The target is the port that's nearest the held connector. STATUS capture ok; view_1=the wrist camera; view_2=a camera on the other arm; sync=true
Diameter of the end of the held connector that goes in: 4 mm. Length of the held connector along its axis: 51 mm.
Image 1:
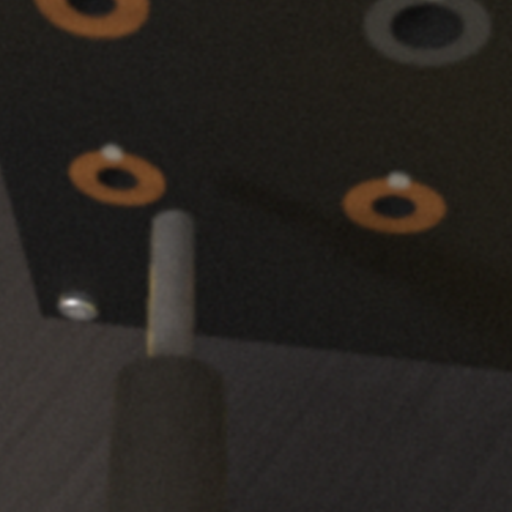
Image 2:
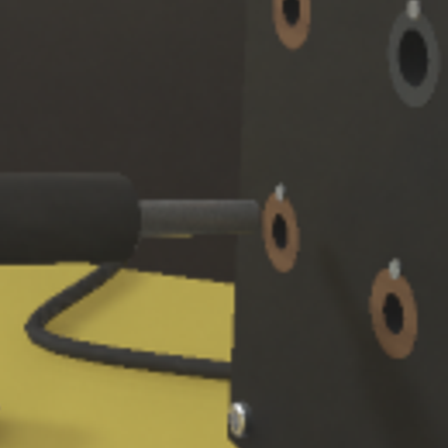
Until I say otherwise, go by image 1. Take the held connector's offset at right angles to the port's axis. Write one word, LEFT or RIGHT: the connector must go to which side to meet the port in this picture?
LEFT
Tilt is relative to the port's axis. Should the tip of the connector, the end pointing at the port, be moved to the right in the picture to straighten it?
Yes
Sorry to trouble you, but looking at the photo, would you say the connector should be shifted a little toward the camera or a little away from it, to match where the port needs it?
away
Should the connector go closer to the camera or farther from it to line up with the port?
Farther
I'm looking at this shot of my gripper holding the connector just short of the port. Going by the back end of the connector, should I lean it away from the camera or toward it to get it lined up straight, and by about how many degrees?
Away from the camera, 8°
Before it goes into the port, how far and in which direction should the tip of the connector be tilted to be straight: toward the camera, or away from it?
8° toward the camera
